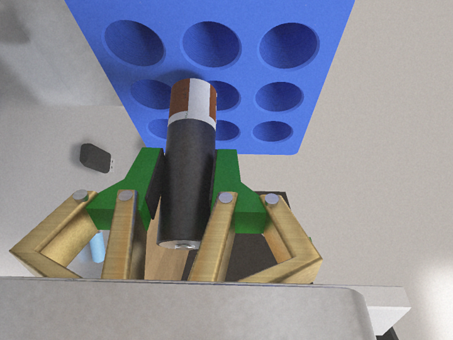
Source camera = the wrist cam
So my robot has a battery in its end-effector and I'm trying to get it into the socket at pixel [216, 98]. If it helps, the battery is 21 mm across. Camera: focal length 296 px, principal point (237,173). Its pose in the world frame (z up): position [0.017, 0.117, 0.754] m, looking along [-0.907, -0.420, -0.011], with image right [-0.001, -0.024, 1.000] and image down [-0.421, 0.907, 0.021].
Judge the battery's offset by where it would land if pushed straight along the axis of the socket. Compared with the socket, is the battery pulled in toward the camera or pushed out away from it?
Pulled in

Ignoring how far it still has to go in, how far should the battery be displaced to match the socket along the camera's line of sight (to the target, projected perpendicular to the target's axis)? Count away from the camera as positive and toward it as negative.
+10 mm

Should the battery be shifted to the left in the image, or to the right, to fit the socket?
It should be shifted to the right.

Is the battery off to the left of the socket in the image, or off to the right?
It's off to the left.

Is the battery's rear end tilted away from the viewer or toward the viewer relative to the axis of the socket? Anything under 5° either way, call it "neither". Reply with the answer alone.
neither

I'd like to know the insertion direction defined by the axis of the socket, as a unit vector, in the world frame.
[0.00, -1.00, 0.00]

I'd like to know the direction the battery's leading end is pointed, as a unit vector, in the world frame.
[0.03, -1.00, -0.03]

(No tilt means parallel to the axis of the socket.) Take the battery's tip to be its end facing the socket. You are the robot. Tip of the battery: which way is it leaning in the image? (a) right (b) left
b

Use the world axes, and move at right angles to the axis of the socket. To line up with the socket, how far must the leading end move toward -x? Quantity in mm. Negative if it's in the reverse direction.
+11

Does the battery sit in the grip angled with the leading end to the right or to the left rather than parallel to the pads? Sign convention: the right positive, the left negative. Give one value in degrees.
-2
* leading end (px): (194,93)
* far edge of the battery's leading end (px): (193,106)
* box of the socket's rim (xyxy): [192, 82, 239, 112]
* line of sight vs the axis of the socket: 51°
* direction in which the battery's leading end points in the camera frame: [-0.01, -0.92, 0.40]
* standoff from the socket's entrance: 7 mm
